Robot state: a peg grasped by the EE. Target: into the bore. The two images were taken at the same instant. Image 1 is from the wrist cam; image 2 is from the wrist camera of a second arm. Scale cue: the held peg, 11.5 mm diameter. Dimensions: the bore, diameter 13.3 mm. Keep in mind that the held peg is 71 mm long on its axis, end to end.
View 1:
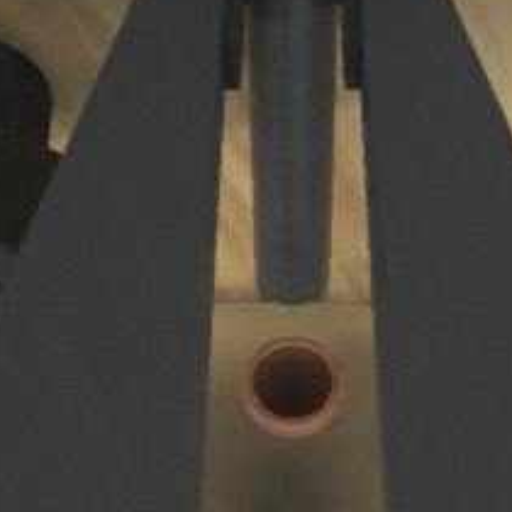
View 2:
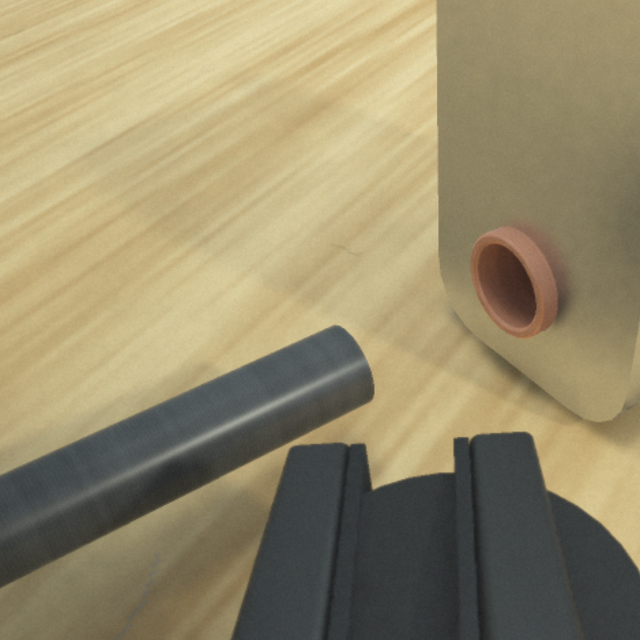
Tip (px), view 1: [292, 273]
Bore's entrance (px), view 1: [292, 379]
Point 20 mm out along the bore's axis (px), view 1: [292, 305]
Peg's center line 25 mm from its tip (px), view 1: [292, 160]
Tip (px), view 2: [350, 364]
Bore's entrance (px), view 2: [504, 287]
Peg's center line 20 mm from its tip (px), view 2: [216, 428]
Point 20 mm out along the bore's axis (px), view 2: [393, 340]
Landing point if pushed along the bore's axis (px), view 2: [503, 291]
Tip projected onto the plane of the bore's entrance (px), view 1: [292, 375]
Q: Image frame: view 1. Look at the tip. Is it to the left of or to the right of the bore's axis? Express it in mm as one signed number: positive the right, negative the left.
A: 0.0
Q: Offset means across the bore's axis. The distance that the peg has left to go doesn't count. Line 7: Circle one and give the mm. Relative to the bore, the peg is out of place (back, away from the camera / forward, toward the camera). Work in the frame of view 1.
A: Back, away from the camera, 0.6 mm
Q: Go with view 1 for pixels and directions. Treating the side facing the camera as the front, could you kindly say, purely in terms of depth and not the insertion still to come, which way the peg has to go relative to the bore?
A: Toward the front
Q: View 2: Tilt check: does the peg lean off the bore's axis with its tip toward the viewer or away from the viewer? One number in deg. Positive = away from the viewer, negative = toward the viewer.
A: 0.0
